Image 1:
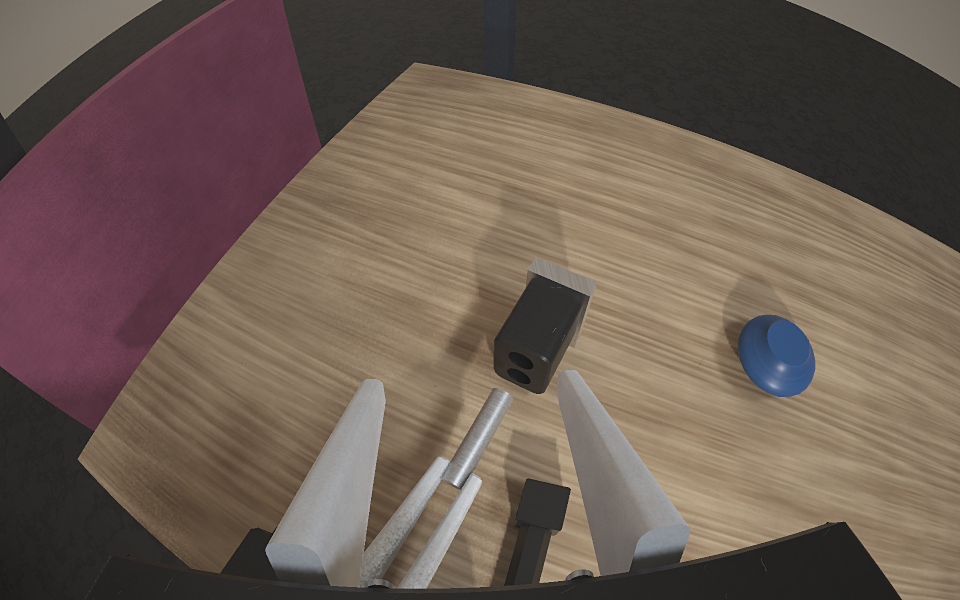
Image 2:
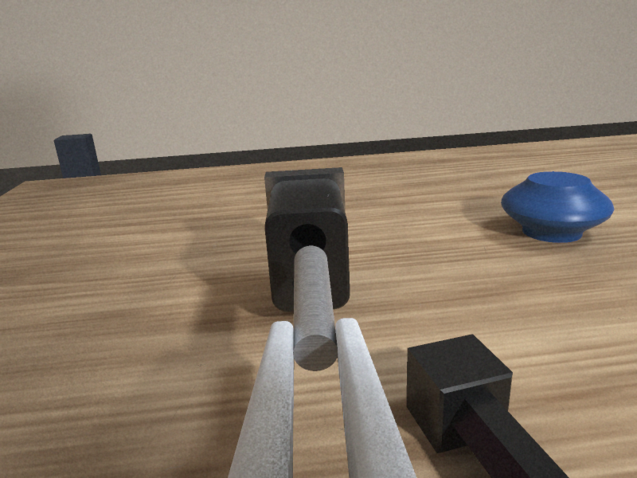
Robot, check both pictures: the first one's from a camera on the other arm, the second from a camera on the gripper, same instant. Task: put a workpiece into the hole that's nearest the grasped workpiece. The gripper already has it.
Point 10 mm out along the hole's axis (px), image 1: (513, 374)
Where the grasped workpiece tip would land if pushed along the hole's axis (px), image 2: (309, 237)
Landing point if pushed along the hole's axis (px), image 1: (522, 360)
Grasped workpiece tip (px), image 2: (310, 260)
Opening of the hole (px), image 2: (307, 241)
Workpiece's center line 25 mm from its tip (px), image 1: (481, 431)
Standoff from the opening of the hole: 25 mm

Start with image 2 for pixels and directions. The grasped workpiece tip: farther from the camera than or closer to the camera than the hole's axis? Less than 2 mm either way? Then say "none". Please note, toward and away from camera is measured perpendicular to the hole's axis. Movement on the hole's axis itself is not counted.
none

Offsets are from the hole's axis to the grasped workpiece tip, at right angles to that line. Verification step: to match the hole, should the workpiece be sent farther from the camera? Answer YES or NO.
YES

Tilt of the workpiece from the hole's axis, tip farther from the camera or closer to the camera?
Closer

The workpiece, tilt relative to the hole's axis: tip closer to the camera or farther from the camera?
Closer
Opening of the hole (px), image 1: (520, 360)
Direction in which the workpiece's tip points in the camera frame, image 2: [-0.04, -0.43, 0.90]
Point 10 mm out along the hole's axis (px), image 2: (308, 249)
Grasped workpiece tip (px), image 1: (503, 394)
